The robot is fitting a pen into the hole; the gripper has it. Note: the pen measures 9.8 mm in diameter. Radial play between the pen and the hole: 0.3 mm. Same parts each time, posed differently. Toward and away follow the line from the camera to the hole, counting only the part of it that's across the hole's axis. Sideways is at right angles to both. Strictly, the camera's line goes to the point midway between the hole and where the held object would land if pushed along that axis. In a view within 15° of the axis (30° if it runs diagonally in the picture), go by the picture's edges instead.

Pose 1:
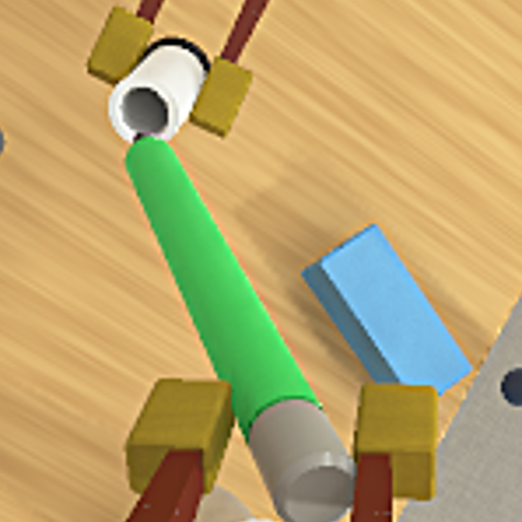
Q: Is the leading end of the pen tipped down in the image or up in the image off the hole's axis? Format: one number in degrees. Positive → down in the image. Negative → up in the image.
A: -0.6

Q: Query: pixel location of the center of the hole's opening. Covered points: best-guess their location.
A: (143, 112)

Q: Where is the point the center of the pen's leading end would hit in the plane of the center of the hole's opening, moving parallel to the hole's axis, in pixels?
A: (142, 127)

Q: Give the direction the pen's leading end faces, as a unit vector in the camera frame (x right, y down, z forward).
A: [-0.36, -0.46, 0.81]

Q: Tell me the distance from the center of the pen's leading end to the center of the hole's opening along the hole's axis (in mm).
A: 5.1

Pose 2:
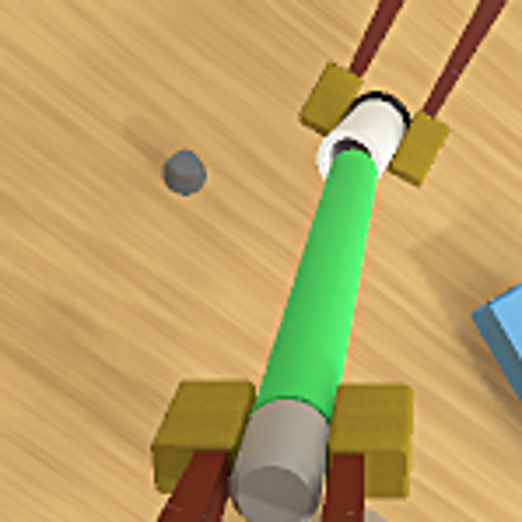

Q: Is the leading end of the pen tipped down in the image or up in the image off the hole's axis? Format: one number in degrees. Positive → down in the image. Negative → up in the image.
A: -0.1

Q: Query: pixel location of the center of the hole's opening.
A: (349, 161)

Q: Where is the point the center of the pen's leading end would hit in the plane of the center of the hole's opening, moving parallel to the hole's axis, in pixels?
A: (369, 137)

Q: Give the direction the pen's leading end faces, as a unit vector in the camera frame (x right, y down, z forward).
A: [0.01, -0.46, 0.89]

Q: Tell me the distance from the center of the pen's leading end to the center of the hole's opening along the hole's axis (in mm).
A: 9.6

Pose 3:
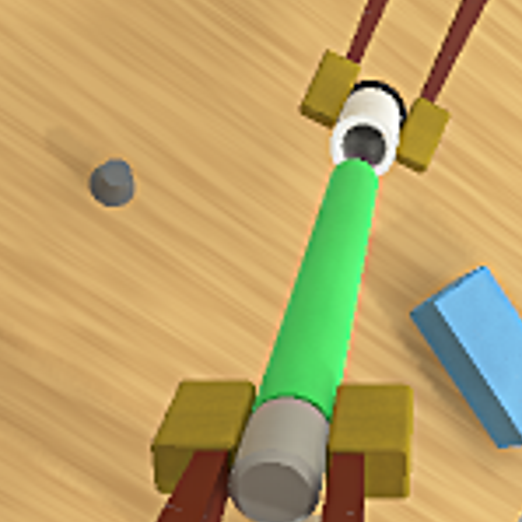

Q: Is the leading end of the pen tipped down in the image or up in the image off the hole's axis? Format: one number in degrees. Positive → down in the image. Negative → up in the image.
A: 0.0

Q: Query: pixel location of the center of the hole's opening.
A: (363, 147)

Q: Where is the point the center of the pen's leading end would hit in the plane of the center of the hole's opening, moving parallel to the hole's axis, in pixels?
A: (363, 147)

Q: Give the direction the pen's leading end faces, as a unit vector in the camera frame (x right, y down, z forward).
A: [0.01, -0.44, 0.90]

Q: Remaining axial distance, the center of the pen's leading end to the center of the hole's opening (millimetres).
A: Can't tell exactly when looking along the axis: about 1 to 28 mm. A look from the side would settle it.

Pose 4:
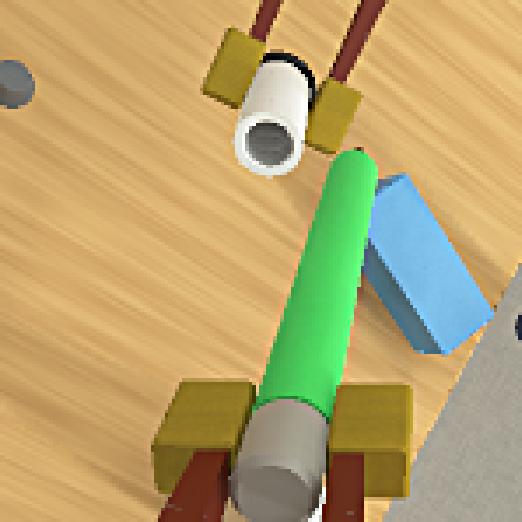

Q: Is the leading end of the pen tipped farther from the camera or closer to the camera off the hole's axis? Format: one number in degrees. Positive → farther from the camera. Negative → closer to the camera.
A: 8.9

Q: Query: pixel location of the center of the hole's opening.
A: (268, 144)

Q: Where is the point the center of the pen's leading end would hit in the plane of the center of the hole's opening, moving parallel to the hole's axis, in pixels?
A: (359, 148)

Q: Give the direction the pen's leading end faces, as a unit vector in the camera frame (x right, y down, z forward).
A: [0.01, -0.46, 0.89]

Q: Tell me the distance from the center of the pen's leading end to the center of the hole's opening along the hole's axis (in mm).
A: 0.2

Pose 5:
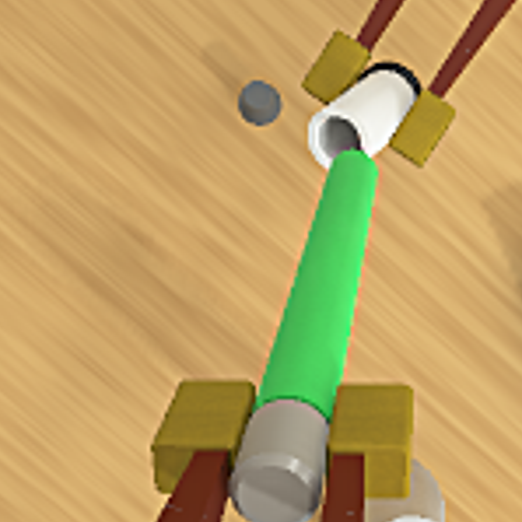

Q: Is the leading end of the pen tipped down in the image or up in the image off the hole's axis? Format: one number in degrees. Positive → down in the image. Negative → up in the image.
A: 4.6

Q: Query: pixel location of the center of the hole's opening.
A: (338, 140)

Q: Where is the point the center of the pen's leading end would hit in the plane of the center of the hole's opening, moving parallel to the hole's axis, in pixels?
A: (365, 143)

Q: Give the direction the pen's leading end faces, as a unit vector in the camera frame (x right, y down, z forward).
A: [0.01, -0.46, 0.89]

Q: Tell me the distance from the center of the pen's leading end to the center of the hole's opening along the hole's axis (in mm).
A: 3.1

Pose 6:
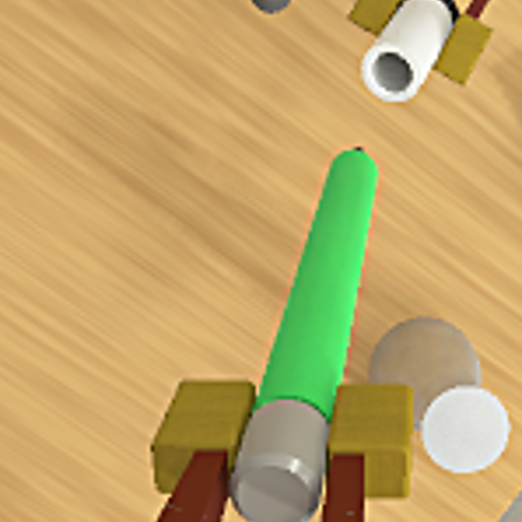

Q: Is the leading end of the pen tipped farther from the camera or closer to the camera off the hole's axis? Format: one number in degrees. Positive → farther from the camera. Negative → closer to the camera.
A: 20.9

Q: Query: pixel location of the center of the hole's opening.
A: (390, 73)

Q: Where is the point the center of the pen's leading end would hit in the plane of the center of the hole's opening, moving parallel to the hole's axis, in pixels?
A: (408, 73)

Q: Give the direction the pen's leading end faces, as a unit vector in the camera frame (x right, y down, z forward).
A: [0.01, -0.46, 0.89]

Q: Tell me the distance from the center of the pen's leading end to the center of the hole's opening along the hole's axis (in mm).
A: 36.4

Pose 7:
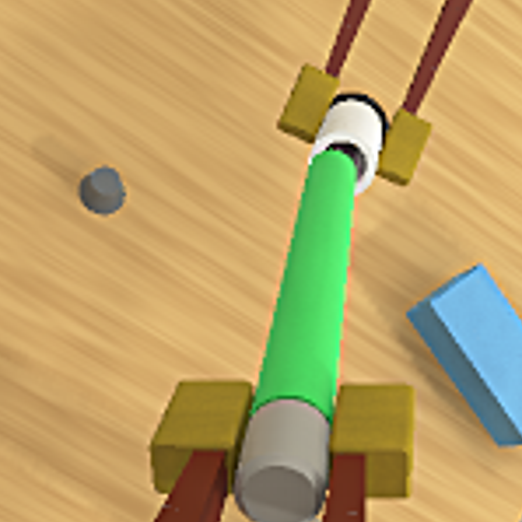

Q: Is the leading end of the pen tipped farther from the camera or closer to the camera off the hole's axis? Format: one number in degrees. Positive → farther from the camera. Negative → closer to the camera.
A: 0.8

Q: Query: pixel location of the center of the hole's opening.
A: (342, 164)

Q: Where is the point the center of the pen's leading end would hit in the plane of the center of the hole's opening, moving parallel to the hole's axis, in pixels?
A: (337, 144)

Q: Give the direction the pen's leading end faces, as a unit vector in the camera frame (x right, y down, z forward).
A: [-0.03, -0.46, 0.89]

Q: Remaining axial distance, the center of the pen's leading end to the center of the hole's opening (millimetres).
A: Can't tell exactly from this far: about 0 to 21 mm. A closer look would settle it.

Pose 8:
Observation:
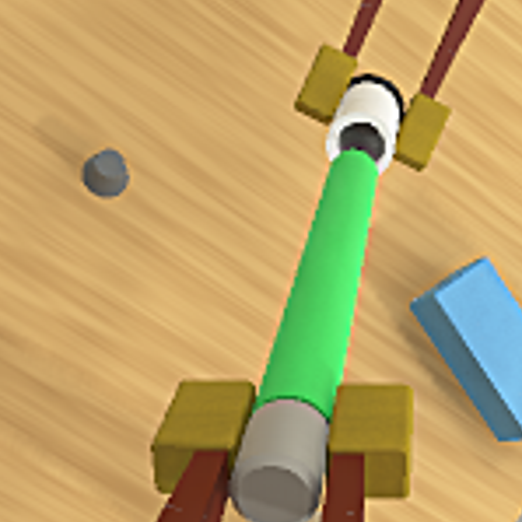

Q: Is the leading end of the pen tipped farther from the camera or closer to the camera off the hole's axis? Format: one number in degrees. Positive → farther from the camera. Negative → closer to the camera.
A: 0.0

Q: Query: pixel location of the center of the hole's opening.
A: (360, 146)

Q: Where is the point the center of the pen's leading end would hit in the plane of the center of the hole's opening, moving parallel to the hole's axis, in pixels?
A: (360, 146)

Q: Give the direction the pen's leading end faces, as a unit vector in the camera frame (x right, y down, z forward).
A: [0.01, -0.46, 0.89]

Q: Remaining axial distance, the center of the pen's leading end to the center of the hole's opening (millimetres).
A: Can't tell exactly from this far: about 0 to 19 mm. A closer look would settle it.
